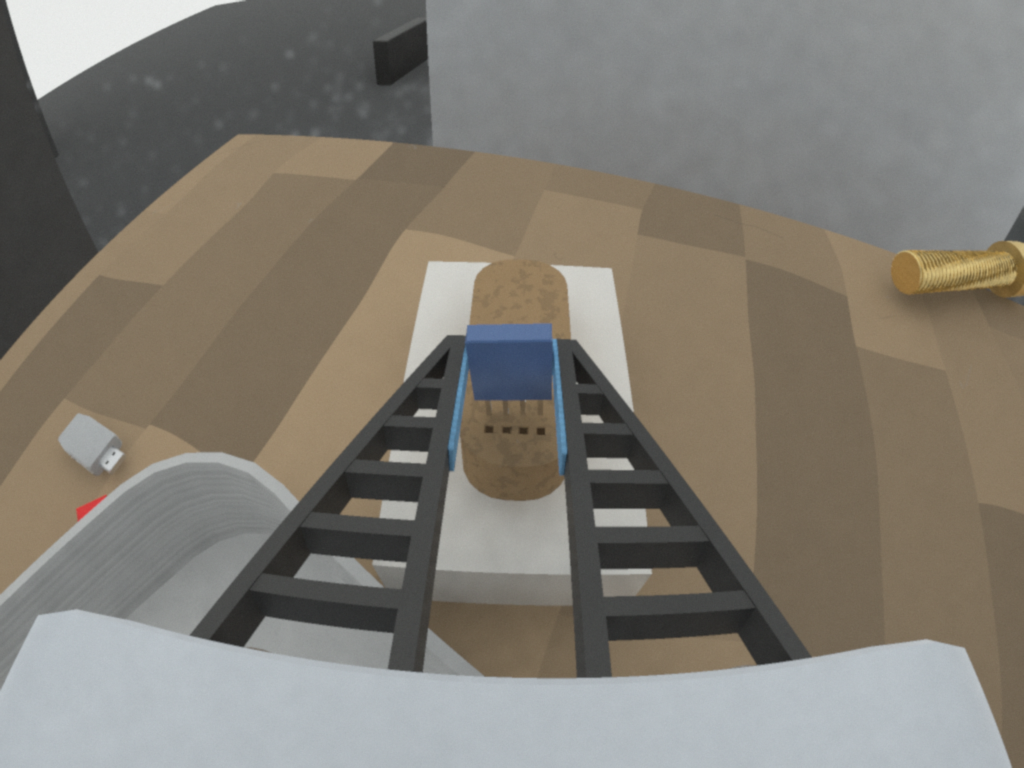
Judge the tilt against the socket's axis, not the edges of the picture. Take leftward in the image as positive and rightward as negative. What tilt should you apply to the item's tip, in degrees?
4°

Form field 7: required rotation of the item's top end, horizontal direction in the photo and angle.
Right, 4°

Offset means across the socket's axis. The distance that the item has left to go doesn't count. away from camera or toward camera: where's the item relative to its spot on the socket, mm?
away from camera, 3.7 mm
